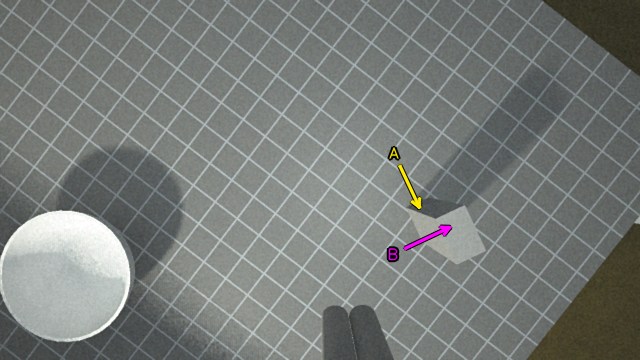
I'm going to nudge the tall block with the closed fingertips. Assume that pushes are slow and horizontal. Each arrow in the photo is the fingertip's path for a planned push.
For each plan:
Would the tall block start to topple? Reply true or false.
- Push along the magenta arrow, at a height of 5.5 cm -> true
